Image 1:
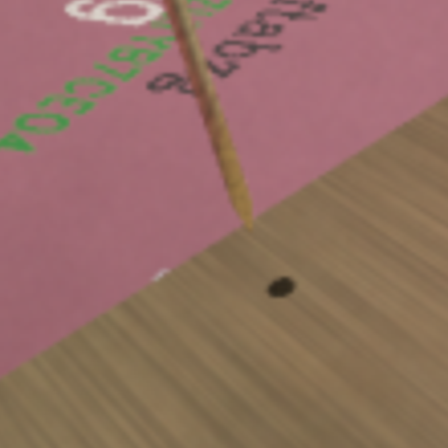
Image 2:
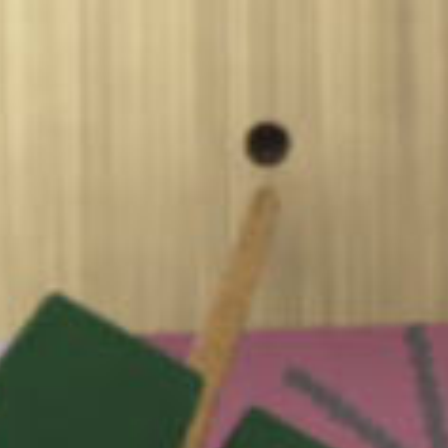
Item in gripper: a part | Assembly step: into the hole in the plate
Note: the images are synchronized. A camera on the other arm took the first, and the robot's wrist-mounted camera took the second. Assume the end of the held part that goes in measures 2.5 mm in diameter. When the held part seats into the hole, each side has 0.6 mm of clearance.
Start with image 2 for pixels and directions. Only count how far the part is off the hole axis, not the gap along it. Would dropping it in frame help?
No
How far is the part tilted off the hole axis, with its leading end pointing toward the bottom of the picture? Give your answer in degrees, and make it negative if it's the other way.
-13
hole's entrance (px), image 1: (281, 287)
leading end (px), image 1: (250, 231)
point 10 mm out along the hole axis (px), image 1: (260, 224)
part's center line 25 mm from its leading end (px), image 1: (185, 33)
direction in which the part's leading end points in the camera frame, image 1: [0.33, 0.85, 0.42]
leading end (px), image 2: (270, 186)
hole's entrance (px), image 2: (267, 144)
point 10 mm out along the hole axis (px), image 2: (265, 154)
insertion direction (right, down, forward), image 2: [-0.14, 0.00, 0.99]
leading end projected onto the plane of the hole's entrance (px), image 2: (272, 177)
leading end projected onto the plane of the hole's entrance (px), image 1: (267, 279)
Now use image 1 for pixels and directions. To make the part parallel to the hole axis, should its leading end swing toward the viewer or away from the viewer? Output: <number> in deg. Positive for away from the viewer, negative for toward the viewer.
+14
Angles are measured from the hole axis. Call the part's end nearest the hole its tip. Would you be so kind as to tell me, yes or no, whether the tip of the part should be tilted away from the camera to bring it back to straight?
Yes
